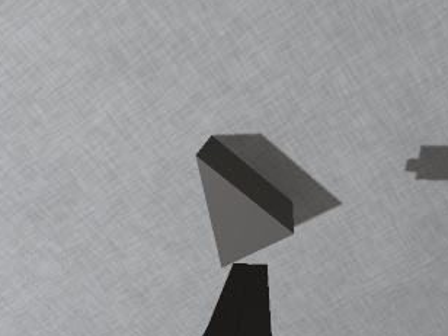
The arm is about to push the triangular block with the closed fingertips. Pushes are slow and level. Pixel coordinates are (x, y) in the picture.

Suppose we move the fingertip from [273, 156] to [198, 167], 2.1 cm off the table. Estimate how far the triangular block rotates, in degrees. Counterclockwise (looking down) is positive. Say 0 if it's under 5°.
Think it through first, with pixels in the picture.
In the picture, it goes mostly left.
The center of mass is at [242, 204].
The push's line passes above the center of mass.
Pushing left, above the center of mass, turns it counterclockwise.
Answer: 27
